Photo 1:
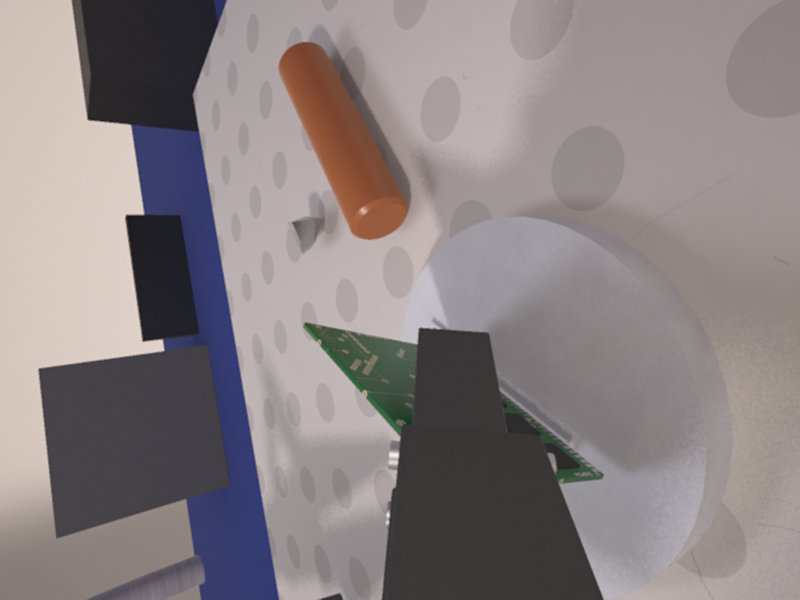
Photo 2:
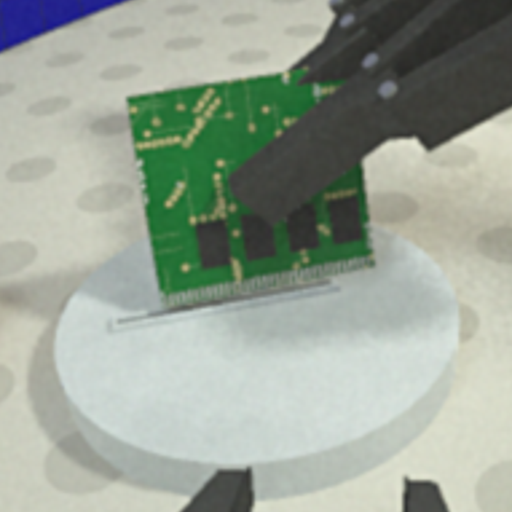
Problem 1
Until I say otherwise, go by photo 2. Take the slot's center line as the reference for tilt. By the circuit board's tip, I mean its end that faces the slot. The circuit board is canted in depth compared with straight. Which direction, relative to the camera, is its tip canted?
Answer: Toward the camera
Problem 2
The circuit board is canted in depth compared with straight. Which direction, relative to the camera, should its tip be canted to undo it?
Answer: Away from the camera
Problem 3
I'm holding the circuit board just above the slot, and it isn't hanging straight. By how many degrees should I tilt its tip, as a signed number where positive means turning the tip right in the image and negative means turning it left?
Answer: -2°
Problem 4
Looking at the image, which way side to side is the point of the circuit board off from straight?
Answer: Right
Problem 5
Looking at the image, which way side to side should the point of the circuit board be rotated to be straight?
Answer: Left
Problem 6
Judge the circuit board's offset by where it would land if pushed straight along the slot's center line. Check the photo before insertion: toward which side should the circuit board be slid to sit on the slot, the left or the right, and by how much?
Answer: The left, 14.8 mm
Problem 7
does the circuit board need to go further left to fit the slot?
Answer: yes
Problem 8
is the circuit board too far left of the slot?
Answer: no
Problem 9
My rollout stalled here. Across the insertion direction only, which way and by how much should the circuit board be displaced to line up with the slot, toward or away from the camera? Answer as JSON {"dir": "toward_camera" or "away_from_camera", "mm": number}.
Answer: {"dir": "toward_camera", "mm": 0.7}
